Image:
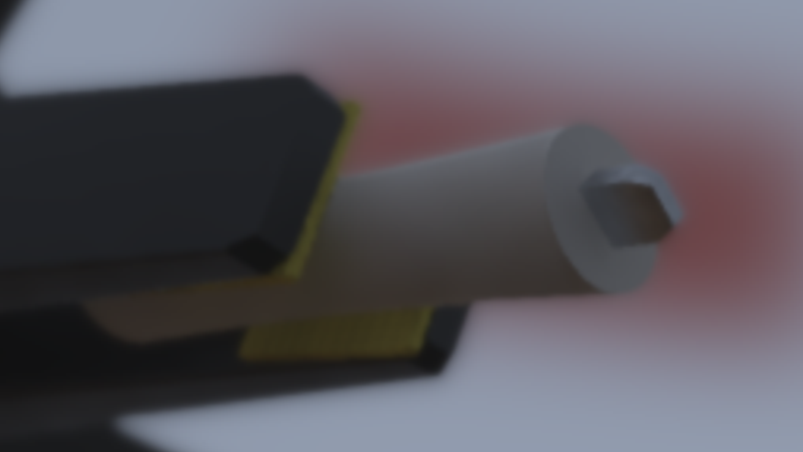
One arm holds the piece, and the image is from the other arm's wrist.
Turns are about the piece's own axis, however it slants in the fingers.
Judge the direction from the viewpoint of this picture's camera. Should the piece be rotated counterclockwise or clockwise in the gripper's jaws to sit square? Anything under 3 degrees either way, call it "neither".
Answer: counterclockwise
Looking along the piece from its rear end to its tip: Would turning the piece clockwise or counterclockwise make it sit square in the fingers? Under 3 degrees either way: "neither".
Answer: clockwise
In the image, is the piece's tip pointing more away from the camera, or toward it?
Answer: toward
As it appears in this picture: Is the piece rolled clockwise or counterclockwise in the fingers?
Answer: clockwise
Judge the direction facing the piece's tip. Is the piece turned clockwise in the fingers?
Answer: yes
